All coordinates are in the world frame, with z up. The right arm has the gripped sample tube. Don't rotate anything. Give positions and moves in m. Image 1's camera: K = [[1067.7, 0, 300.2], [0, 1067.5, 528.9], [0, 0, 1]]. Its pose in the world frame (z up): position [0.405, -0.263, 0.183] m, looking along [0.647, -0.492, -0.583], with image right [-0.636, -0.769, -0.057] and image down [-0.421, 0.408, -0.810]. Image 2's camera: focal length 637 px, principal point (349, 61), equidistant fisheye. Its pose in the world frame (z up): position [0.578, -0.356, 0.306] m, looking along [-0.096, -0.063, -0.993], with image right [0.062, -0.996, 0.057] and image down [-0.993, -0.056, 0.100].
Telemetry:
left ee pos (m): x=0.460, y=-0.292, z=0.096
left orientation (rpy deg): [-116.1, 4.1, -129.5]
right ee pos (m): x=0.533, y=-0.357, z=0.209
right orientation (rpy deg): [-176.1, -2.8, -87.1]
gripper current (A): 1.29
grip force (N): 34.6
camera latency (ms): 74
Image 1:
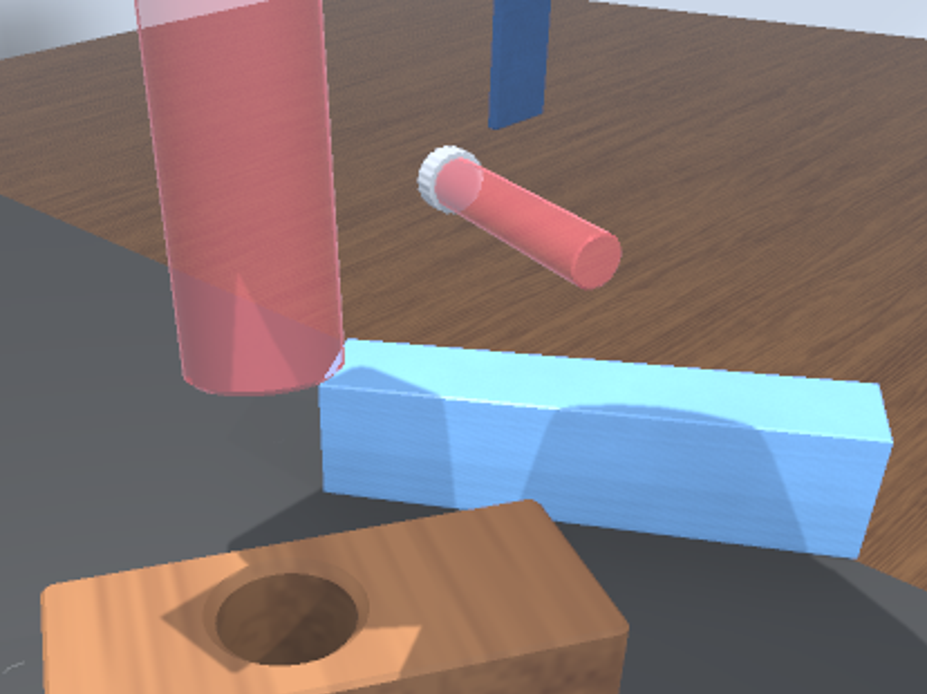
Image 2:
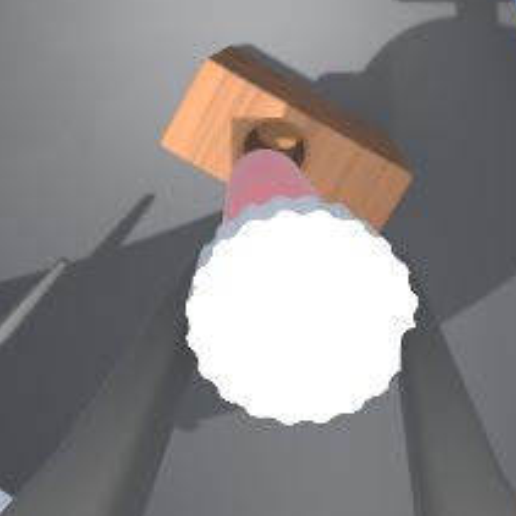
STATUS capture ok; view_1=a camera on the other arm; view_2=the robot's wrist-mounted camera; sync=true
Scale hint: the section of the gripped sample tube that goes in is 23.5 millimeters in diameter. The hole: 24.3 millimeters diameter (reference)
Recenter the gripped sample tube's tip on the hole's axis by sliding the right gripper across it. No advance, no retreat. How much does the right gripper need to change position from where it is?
x=0.000, y=0.000, z=0.000
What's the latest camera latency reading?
74 ms
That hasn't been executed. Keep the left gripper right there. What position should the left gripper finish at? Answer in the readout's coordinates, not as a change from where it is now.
x=0.460, y=-0.292, z=0.096
